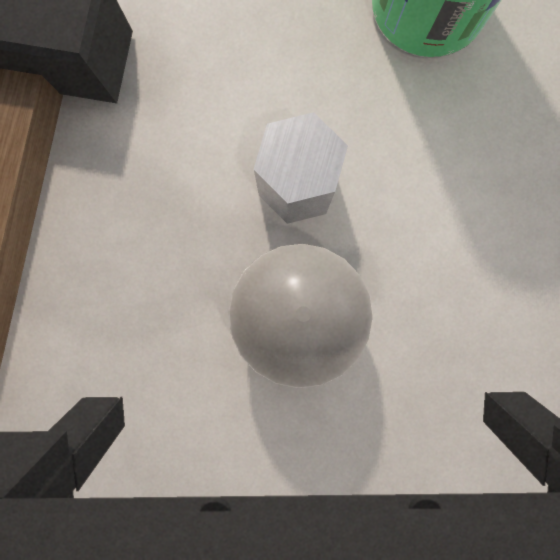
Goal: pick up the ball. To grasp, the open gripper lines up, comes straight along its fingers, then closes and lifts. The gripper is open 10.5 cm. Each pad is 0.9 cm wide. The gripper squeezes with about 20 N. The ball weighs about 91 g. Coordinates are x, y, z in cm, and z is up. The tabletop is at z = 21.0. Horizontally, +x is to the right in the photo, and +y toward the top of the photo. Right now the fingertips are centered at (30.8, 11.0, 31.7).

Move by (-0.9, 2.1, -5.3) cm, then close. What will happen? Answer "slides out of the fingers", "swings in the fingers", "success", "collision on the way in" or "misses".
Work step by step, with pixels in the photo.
Open fingertips: (149, 333) and (400, 329)
Their height above the table: 5.4 cm
Way in: clear.
The fingers overlap it by 1.1 cm from their tips.
They meet a corner or a slope.
That's too steep for friction to hold.
Answer: slides out of the fingers
